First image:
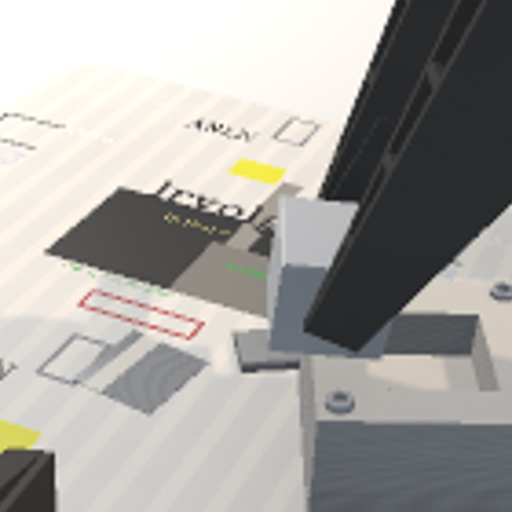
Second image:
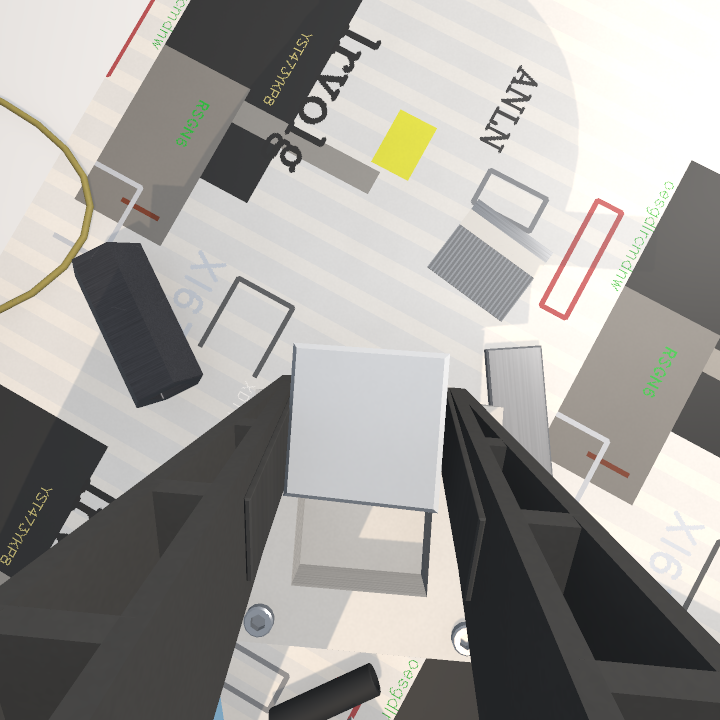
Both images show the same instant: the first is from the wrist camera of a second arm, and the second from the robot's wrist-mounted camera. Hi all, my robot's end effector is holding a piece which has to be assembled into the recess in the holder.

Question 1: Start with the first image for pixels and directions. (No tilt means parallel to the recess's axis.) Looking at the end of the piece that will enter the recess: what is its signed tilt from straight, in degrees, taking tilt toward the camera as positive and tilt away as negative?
-4.9°
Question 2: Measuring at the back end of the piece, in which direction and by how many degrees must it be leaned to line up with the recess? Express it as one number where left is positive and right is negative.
+5.4°
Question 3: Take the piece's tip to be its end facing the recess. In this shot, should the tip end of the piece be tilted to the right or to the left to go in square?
It should be tilted to the right.
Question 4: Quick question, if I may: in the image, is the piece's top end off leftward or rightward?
It is off 5.4° rightward.
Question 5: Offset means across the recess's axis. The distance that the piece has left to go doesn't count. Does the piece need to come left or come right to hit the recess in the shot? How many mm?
Right, 26 mm
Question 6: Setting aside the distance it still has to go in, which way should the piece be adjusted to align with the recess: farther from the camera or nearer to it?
Farther
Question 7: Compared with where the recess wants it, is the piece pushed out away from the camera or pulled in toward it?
Pulled in
